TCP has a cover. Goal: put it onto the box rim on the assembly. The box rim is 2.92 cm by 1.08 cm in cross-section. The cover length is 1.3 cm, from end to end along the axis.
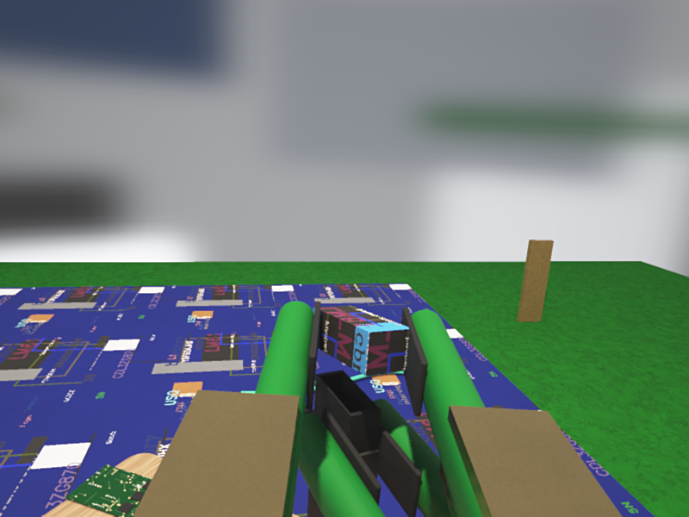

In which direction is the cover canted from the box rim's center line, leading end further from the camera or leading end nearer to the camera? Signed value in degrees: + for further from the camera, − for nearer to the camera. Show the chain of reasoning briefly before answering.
Leading end at [356, 356]
10 mm back along its center line: [358, 327]
If it were straight, that would be at [358, 328]
The difference has a component of 1.7 px further from the camera
At about 1.16 px/mm, that's 1.7 / 1.16 = 1.5 mm
Its rear end leans asin(1.5 / 10) = 9° that way, so its leading end points nearer to the camera
=> -9
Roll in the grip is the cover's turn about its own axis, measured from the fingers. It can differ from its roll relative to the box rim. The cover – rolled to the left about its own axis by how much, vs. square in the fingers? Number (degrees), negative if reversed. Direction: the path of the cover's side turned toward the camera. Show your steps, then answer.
Across its leading end, its midline runs from [335, 359] to [375, 354]
Square in the fingers, that would run from [331, 355] to [380, 358]
So it's rolled about 31° to the right
=> -31
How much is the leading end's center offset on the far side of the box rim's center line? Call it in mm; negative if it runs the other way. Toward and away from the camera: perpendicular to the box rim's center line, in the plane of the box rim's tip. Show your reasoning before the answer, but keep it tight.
Leading end at [356, 356], box rim at [346, 391]
Gap along the axis ≈ 13.8 mm
Pushed straight on, it lands at [353, 394]
Its miss has a component of 2.5 px nearer to the camera
Scale that way ≈ 1.49 px/mm
Offset = 2.5 / 1.49 = 1.7 mm
=> -1.7
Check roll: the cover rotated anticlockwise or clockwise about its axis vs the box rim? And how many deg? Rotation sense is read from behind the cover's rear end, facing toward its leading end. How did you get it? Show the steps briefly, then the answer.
Across its leading end, its midline runs from [335, 359] to [375, 354]
Matched to the box rim, that would run from [334, 358] to [377, 355]
So it's rolled about 6° anticlockwise
=> Anticlockwise, 6°
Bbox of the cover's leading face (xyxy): [310, 341, 408, 376]
